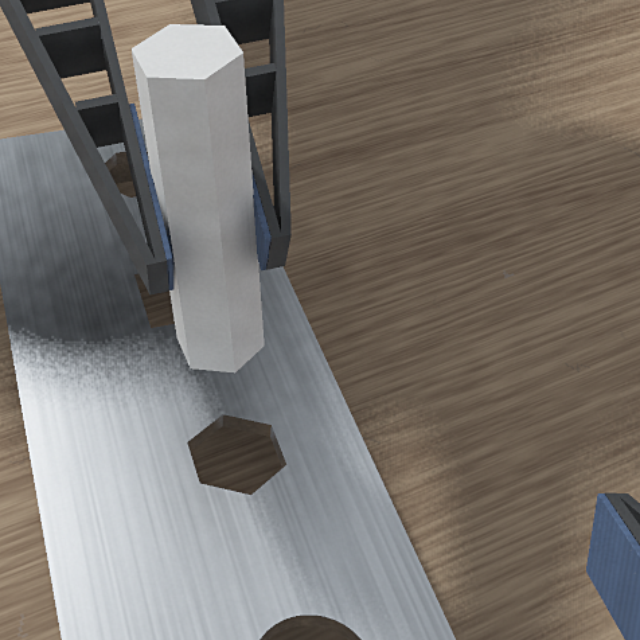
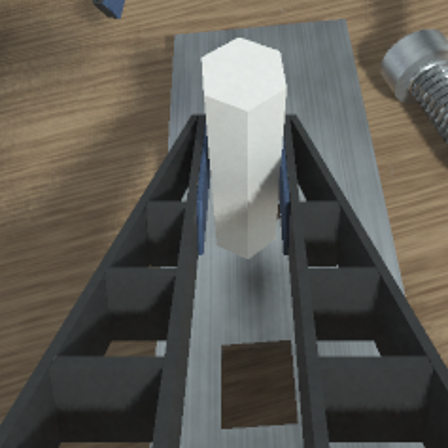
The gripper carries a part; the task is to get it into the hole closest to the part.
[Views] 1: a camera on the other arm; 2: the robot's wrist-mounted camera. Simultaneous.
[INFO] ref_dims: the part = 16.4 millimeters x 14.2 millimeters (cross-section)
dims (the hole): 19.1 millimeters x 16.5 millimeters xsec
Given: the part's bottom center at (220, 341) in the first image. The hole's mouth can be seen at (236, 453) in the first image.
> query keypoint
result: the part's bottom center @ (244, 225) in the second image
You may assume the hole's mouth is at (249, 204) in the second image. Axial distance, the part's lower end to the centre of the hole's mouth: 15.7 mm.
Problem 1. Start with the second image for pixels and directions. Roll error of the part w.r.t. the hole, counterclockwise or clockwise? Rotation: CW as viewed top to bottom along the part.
Counterclockwise

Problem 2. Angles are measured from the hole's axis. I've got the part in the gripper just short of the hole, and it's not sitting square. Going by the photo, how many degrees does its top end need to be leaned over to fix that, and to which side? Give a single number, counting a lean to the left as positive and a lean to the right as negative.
5°

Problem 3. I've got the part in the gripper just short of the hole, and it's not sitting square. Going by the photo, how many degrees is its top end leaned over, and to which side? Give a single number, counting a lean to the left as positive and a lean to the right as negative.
-5°

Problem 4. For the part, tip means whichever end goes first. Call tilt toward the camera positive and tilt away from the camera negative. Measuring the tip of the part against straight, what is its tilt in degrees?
-2°

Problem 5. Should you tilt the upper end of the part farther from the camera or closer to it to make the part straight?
farther

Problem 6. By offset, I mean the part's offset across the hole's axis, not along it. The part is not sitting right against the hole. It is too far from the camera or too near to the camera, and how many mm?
Too near to the camera, by 14 mm.

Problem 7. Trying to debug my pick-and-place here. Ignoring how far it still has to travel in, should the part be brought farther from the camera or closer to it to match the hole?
Farther
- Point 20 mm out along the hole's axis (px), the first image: (239, 382)
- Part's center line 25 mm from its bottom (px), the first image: (208, 239)
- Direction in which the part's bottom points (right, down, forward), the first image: [0.08, 0.71, 0.70]
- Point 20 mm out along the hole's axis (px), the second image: (242, 166)
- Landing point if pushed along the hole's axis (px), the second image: (250, 253)
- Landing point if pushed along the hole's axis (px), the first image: (218, 396)

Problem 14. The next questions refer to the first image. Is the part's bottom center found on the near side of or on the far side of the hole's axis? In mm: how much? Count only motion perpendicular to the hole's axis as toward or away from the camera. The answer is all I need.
Far side, 13 mm

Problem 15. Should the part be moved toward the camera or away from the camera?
toward the camera
